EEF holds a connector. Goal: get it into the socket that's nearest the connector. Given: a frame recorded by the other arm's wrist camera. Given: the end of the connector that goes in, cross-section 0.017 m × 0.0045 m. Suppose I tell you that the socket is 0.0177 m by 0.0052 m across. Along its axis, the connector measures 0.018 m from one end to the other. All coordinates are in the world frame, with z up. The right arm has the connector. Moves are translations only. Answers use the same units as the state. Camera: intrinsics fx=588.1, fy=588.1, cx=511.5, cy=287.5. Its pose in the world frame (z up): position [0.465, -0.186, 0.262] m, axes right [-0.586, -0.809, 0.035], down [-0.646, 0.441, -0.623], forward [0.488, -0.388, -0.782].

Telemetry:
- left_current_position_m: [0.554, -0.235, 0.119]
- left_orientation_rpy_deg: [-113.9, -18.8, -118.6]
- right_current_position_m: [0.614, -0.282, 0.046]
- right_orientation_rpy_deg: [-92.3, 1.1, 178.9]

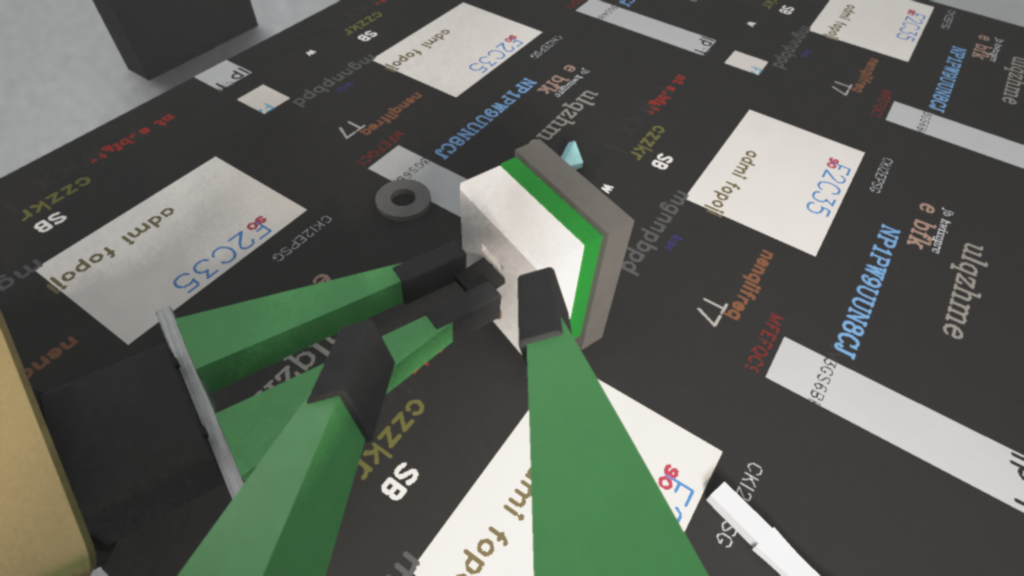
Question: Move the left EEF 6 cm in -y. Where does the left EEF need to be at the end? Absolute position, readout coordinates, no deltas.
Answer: [0.554, -0.295, 0.119]
